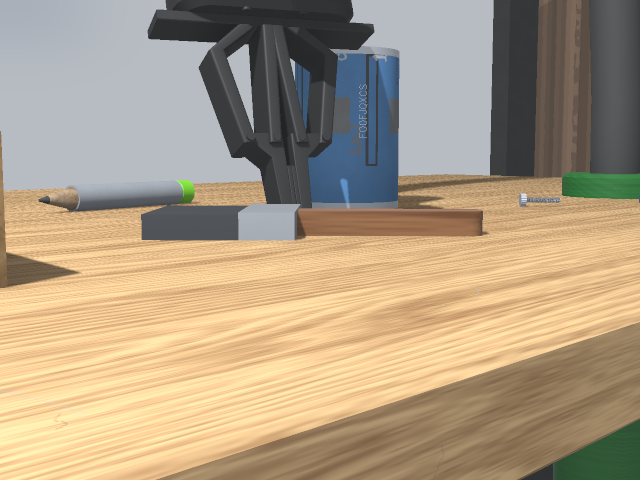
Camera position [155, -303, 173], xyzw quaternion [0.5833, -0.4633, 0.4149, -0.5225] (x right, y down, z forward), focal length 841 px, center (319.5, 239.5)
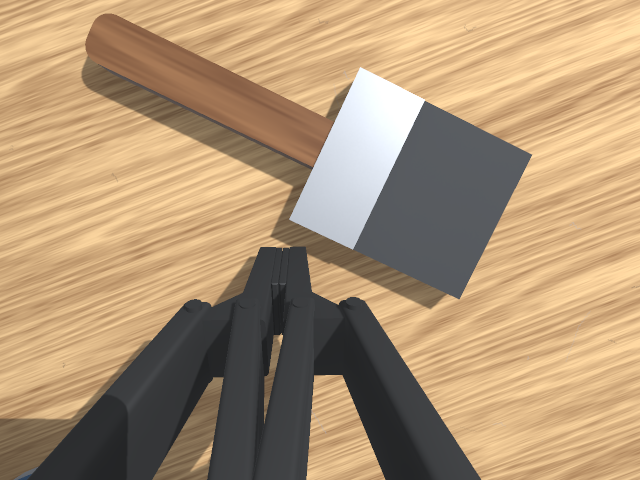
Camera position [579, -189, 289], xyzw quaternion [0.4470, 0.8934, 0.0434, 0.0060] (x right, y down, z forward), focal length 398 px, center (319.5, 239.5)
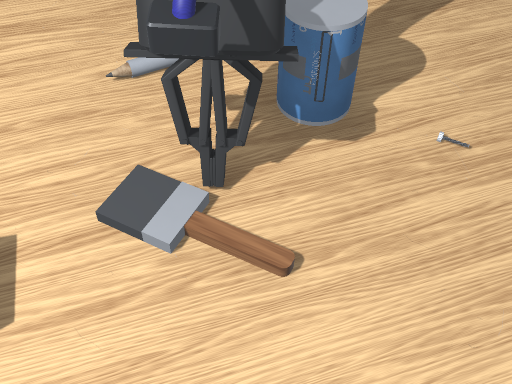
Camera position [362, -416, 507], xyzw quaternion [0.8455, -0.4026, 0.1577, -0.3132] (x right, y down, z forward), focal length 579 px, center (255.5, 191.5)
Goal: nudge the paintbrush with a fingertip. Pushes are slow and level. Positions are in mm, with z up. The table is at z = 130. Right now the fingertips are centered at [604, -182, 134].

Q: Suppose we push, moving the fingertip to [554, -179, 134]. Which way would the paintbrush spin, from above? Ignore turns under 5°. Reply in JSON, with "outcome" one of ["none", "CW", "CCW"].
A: {"outcome": "CCW"}
